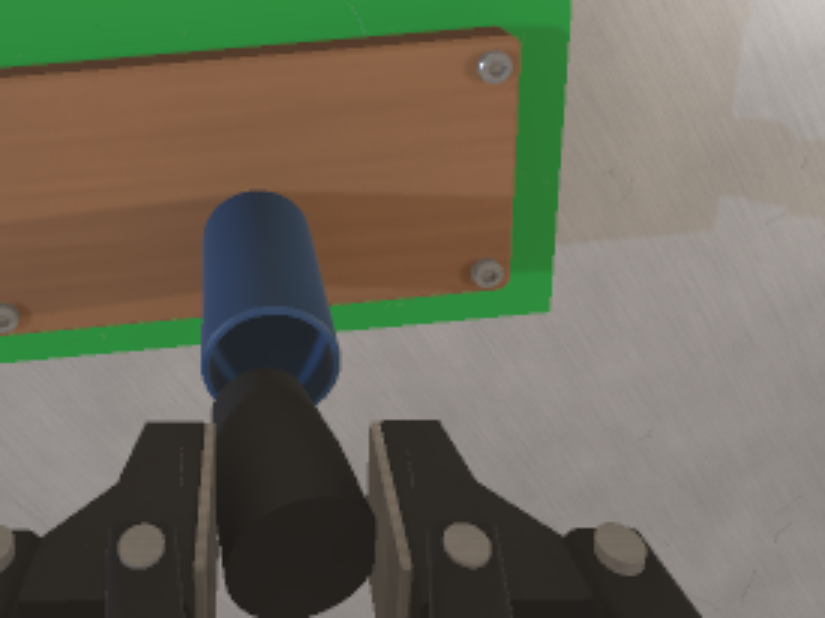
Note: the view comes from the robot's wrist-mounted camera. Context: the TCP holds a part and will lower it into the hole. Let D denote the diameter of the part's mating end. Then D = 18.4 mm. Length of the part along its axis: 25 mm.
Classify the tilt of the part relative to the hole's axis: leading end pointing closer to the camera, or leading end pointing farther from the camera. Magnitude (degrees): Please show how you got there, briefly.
Leading end at (259, 408)
20 mm back along its center line: (294, 526)
If it were straight, that would be at (269, 529)
The difference has a component of 2.0 px farther from the camera
At about 6.01 px/mm, that's 2.0 / 6.01 = 0.3 mm
Its tail end leans asin(0.3 / 20) = 1° that way, so its leading end points closer to the camera
Final answer: closer, 1 deg

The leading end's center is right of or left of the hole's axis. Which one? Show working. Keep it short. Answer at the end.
Leading end at (259, 408), hole at (271, 367)
Gap along the axis ≈ 2.9 mm
Pushed straight in, it lands at (257, 394)
Its miss has a component of 16.3 px left
Scale that way ≈ 6.53 px/mm
Offset = 16.3 / 6.53 = 2.5 mm
Final answer: left

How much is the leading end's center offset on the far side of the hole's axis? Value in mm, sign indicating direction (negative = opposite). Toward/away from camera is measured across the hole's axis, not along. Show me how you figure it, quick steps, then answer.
Leading end at (259, 408), hole at (271, 367)
Gap along the axis ≈ 2.9 mm
Pushed straight in, it lands at (257, 394)
Its miss has a component of 25.5 px farther from the camera
Scale that way ≈ 5.32 px/mm
Offset = 25.5 / 5.32 = 4.8 mm
Final answer: 4.8
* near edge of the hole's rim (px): (266, 314)
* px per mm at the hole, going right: 6.6
